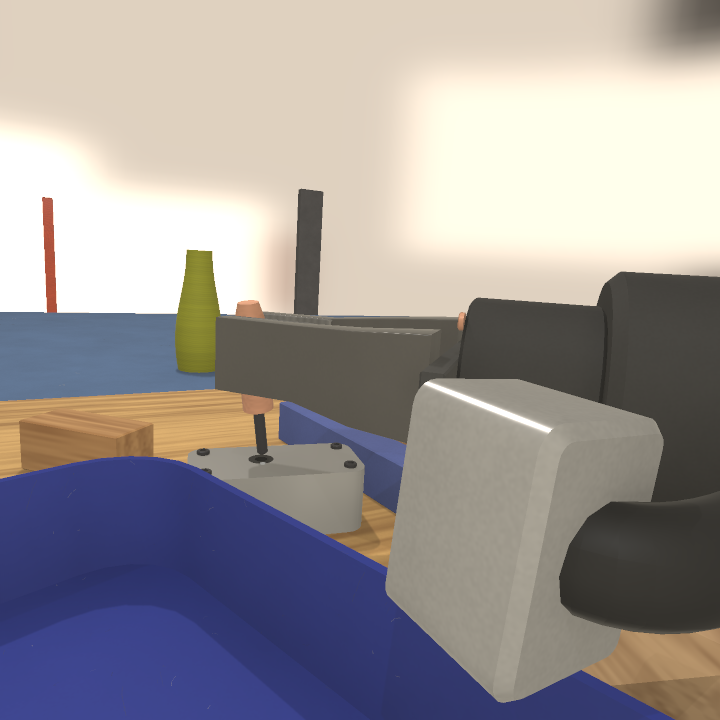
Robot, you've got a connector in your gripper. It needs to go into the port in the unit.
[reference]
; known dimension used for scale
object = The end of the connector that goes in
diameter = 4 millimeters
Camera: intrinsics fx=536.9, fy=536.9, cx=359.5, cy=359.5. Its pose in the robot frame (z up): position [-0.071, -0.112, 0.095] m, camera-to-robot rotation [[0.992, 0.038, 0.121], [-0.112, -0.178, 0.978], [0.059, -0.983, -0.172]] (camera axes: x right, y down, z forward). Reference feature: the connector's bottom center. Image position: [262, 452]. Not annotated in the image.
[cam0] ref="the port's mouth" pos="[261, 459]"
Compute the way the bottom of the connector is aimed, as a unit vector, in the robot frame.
[0.10, 0.14, -0.99]

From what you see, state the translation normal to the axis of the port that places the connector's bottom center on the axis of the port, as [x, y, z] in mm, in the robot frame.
[-0.4, -1.9, 0.0]

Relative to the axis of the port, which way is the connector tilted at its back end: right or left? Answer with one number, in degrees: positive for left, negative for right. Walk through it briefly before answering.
Bottom at [262, 452]
50 mm back along its center line: [249, 322]
If it were straight, that would be at [266, 318]
The difference has a component of 16.2 px left
At about 2.92 px/mm, that's 16.2 / 2.92 = 5.5 mm
Its back end leans asin(5.5 / 50) = 6° that way, so its bottom points right
Answer: +6

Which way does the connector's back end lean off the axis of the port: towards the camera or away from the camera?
Towards

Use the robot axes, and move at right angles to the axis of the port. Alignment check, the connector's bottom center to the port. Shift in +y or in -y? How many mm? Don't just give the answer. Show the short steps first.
Move right ≈ -0.5 mm, along [1.00, 0.06, 0.00]
Move away from the camera ≈ -1.9 mm, along [-0.06, 1.00, 0.00]
y: -0.5 × 0.06 + -1.9 × 1.0 = -1.9 mm
Answer: 1.9 mm -y

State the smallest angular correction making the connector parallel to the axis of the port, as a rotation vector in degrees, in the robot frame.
[-8, 6, 0]

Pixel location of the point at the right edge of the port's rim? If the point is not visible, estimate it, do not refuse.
[267, 459]

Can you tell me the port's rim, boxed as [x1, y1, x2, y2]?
[254, 456, 267, 461]

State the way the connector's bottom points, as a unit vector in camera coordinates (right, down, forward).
[0.03, 0.95, 0.32]

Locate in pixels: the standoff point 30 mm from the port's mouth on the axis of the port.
[263, 379]

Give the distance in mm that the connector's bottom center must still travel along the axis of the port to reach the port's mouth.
1.8 mm

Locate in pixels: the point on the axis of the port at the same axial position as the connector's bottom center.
[261, 454]
